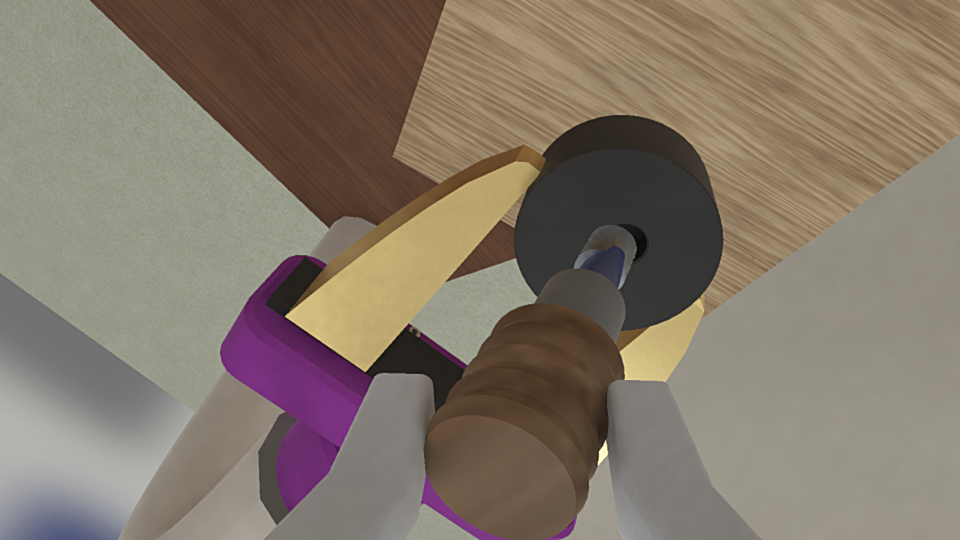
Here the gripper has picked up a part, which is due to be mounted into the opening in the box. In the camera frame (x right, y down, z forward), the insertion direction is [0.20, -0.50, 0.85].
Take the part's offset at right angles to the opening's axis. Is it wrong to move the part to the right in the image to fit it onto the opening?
No

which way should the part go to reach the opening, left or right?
right

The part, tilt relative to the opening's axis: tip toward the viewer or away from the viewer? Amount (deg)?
Away, 2 degrees

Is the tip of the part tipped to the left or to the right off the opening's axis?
Right

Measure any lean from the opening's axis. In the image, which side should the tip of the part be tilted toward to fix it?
Left

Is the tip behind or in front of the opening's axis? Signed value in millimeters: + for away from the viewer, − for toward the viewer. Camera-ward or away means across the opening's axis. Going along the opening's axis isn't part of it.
-9

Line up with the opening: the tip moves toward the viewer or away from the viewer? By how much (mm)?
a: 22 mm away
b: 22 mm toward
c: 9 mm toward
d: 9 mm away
d
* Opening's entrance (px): (624, 244)
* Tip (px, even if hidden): (612, 246)
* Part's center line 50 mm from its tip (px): (546, 380)
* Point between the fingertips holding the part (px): (519, 405)
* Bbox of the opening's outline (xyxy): [602, 225, 646, 263]
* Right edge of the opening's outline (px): (647, 245)
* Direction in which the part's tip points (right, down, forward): [0.37, -0.45, 0.81]
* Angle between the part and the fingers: 19 degrees
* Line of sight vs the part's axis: 28 degrees
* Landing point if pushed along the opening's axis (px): (614, 211)
